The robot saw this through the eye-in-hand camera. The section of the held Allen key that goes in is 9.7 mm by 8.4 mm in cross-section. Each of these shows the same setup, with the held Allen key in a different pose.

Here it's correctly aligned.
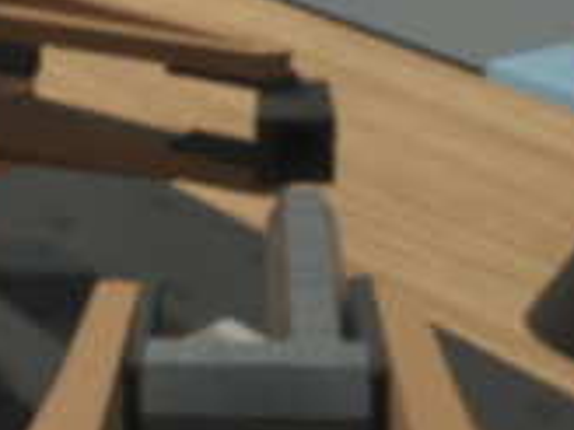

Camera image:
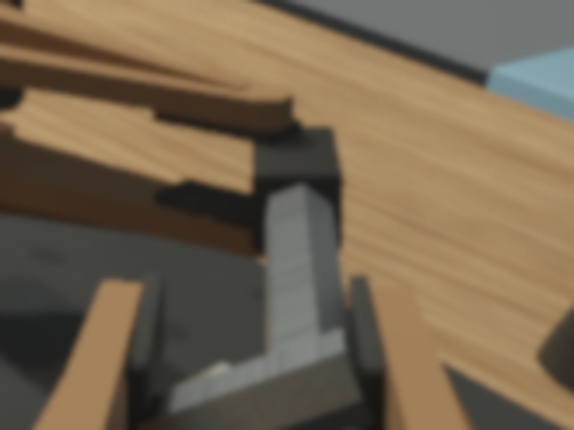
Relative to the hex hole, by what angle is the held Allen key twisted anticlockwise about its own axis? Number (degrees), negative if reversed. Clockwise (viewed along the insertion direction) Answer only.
22
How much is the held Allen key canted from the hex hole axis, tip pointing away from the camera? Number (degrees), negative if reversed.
0
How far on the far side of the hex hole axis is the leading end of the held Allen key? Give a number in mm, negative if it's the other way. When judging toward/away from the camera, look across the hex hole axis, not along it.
-2
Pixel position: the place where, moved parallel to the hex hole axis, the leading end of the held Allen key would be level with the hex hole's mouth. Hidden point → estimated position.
[296, 200]
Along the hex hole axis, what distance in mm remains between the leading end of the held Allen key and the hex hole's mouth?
6 mm
